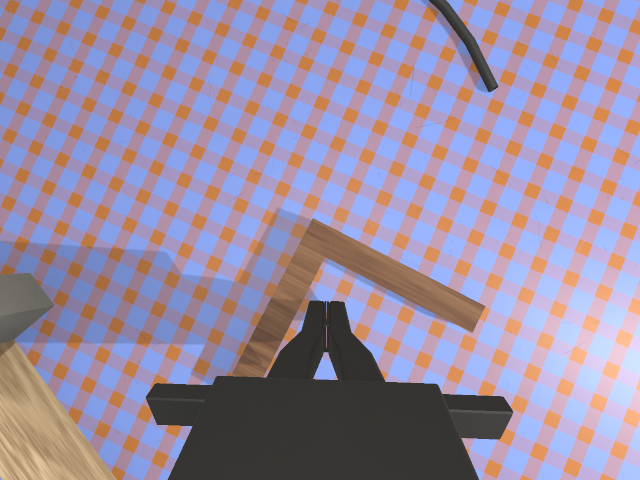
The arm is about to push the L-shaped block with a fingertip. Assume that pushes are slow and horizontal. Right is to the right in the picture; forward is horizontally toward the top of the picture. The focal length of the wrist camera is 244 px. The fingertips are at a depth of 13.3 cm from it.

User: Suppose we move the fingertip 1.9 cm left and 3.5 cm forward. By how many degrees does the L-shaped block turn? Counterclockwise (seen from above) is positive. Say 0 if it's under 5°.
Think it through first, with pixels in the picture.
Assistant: The push goes from (326, 313) to (292, 249).
In the picture, it goes mostly up.
The center of mass is at (334, 296).
The push's line passes left of the center of mass.
Pushing up, left of the center of mass, turns it clockwise.
Answer: -18

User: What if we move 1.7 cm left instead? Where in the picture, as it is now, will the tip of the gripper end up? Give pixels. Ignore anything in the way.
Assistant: (295, 313)
